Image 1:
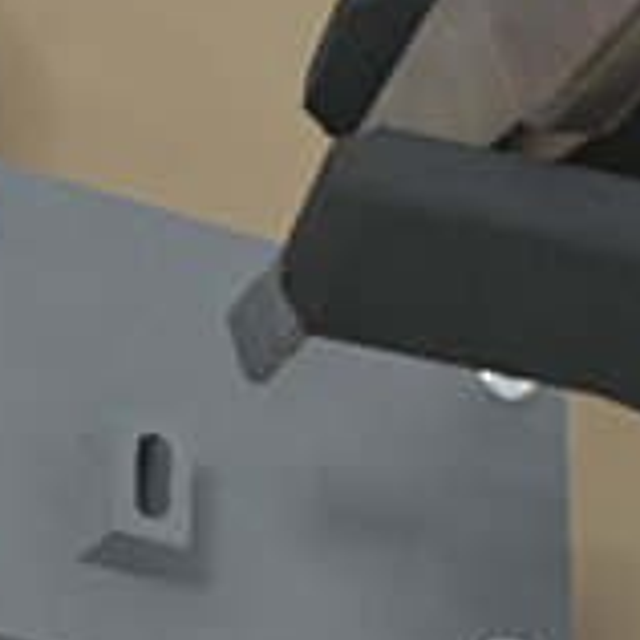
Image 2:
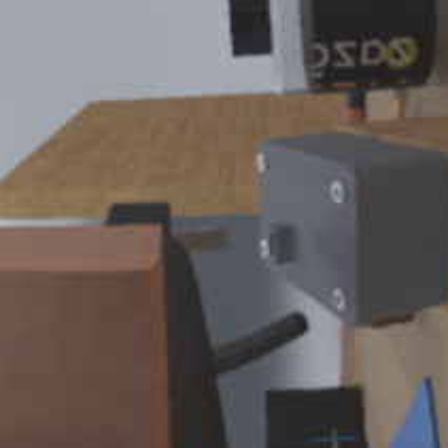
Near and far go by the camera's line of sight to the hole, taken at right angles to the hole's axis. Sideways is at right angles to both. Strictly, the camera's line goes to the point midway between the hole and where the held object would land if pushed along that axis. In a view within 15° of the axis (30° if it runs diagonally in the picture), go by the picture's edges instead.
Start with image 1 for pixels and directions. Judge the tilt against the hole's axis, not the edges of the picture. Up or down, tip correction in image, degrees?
Up 2.5°
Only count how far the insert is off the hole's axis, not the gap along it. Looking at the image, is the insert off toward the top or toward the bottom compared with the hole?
It's off toward the top of the image.
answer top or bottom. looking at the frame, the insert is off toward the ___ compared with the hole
top
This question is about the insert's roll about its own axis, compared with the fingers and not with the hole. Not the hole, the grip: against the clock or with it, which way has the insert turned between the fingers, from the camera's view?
against
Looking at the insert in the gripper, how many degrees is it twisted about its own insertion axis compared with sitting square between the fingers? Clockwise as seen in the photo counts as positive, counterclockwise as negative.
-23.6°
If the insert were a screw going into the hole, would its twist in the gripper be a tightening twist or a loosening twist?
It would be a loosening twist of 23.6 degrees.
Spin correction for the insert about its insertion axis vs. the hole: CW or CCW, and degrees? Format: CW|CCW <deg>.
CW 17.8
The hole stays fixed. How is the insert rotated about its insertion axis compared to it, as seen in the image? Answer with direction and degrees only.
counterclockwise 17.8 degrees
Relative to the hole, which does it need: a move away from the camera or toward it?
toward
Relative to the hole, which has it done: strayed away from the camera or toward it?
away
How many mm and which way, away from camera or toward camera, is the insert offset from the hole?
2.7 mm away from the camera.
